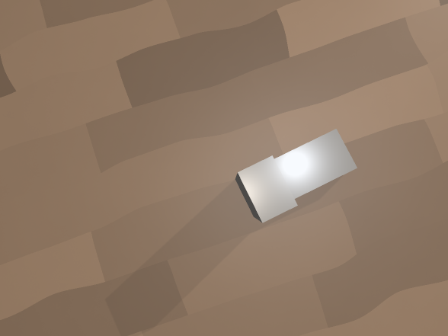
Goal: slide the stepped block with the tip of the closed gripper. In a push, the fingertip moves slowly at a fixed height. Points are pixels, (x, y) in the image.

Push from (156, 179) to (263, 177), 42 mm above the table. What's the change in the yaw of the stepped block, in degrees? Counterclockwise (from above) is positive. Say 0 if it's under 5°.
0
